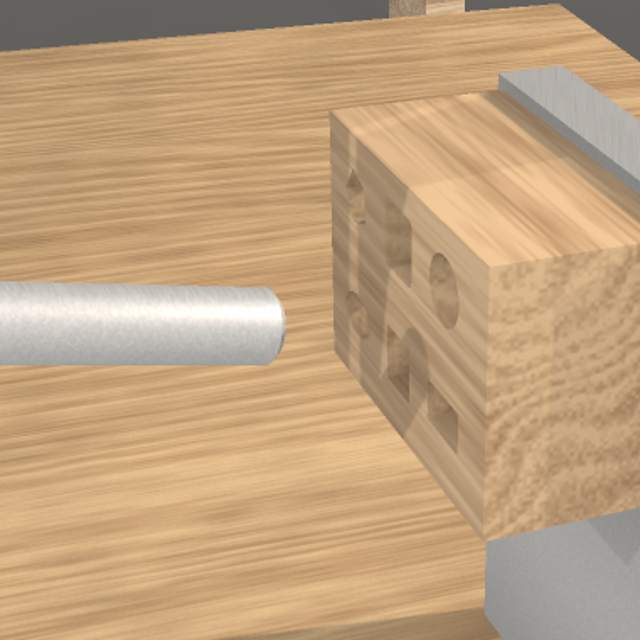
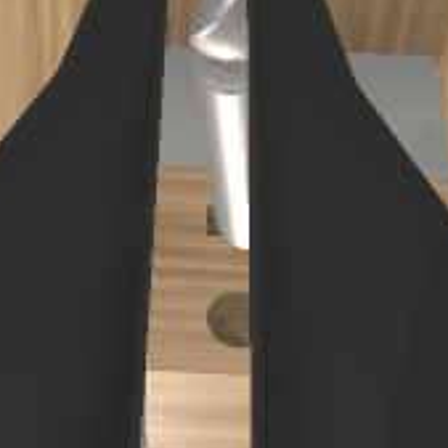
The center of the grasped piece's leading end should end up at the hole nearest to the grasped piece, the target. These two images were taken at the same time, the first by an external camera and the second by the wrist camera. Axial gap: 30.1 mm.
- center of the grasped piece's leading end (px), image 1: (272, 326)
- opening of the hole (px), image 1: (443, 291)
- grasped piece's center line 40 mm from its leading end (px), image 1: (32, 323)
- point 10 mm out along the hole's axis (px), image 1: (388, 300)
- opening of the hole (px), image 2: (238, 319)
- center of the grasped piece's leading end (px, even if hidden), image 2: (249, 219)
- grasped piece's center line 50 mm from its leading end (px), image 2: (234, 85)
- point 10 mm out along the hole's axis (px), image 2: (240, 290)
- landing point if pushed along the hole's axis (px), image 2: (243, 311)
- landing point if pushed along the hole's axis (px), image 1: (441, 298)
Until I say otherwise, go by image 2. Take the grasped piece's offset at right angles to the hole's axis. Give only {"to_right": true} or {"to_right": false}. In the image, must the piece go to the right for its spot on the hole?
{"to_right": false}
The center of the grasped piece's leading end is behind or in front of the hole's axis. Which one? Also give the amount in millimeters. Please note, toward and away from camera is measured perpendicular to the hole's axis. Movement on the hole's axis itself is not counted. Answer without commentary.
behind, 1.9 mm
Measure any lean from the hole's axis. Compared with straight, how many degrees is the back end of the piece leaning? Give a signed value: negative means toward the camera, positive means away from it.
-13°
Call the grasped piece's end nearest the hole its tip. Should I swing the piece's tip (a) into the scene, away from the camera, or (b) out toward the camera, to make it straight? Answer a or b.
b
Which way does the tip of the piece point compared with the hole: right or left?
Right
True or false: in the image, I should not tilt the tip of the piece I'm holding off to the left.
False
